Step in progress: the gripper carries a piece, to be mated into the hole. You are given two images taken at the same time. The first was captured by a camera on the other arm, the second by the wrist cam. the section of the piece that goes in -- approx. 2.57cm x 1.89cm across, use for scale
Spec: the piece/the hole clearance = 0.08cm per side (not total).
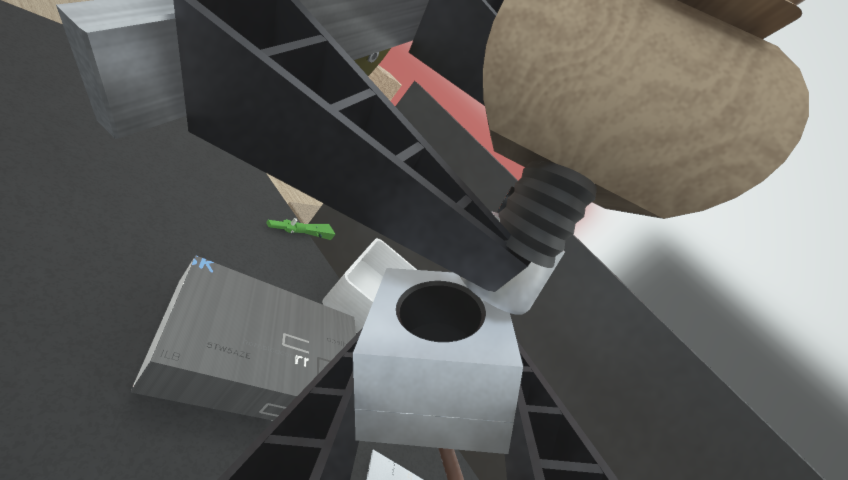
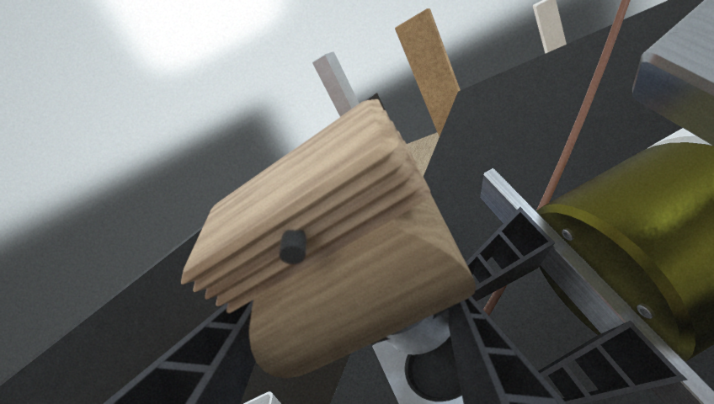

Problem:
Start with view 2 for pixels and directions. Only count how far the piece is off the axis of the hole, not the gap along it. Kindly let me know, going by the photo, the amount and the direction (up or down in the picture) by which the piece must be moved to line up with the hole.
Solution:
Down, 11.1 mm
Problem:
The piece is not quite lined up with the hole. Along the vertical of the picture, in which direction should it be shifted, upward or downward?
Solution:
Downward
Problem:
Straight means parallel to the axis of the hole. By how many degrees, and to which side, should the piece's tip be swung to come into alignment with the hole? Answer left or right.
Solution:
19 degrees, left
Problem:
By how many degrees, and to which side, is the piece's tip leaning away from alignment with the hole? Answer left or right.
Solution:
19 degrees, right
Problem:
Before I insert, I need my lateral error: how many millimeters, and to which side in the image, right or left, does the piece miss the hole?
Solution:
5.2 mm, left
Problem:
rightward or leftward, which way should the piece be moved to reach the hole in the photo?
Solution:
rightward
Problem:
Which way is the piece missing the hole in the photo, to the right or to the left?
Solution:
It's missing it to the left.
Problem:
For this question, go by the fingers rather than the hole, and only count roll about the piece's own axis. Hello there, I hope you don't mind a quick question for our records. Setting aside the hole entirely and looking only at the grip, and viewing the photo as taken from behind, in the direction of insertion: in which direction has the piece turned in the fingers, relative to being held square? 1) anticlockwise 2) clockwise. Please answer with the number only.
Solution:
1
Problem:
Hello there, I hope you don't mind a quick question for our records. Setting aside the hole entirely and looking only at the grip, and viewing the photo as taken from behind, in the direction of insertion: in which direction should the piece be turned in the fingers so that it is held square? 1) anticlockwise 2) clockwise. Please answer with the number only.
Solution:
2
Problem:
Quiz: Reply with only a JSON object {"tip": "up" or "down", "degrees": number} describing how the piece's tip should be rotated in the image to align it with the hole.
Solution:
{"tip": "up", "degrees": 17}
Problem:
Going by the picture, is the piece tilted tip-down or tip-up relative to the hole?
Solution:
tip-down
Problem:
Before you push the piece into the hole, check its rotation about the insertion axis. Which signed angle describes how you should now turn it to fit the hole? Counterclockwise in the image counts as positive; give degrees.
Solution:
+10°
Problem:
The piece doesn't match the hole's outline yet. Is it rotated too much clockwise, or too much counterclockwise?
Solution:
It's rotated too much clockwise.
